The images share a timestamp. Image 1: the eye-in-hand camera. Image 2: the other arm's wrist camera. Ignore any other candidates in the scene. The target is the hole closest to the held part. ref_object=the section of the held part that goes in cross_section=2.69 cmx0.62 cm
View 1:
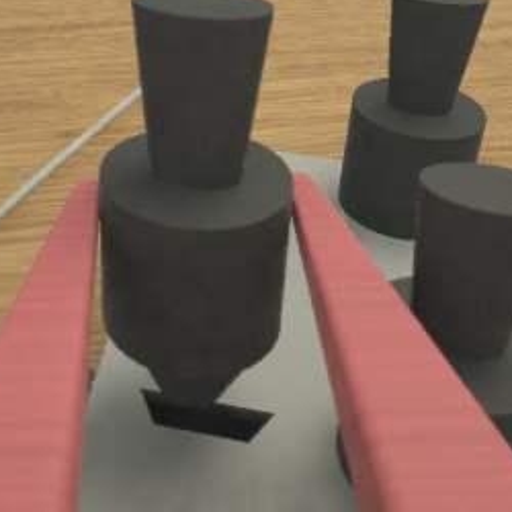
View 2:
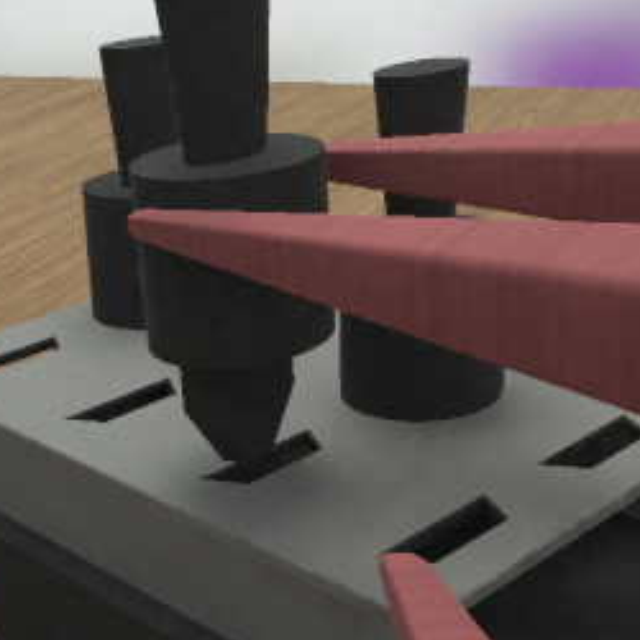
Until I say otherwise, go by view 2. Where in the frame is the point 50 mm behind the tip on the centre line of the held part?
(231, 209)
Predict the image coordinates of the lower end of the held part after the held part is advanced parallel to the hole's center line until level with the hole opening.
(252, 464)
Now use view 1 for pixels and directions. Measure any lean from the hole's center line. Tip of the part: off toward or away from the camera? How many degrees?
Toward, 2°
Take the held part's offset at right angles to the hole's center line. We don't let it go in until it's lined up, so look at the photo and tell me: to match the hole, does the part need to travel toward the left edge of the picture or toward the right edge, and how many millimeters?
Toward the right edge, 3.8 mm
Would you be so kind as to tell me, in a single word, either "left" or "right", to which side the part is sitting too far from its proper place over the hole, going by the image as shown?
left
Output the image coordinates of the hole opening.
(203, 416)
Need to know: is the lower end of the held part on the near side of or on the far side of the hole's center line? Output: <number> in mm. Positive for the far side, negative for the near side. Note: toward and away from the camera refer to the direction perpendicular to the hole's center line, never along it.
1.8
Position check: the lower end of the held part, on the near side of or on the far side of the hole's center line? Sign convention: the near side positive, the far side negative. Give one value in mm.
-1.8
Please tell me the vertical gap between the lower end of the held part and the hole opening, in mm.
2.6 mm
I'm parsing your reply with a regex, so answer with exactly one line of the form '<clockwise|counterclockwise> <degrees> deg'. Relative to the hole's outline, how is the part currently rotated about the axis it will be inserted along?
clockwise 3 deg
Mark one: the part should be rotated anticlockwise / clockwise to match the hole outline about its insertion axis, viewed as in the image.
anticlockwise
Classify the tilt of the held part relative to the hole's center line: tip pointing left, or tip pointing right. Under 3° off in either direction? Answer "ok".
ok
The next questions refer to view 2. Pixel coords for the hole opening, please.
(271, 459)
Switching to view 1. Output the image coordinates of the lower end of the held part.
(187, 400)
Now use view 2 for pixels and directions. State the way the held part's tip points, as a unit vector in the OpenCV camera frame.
[0.11, 0.94, 0.32]
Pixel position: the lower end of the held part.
(251, 452)
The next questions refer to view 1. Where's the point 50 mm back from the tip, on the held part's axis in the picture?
(194, 217)
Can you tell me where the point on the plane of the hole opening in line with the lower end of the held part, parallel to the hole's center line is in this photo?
(187, 408)
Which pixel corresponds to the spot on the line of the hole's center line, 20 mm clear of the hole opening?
(208, 351)
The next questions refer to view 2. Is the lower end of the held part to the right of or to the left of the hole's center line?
Left
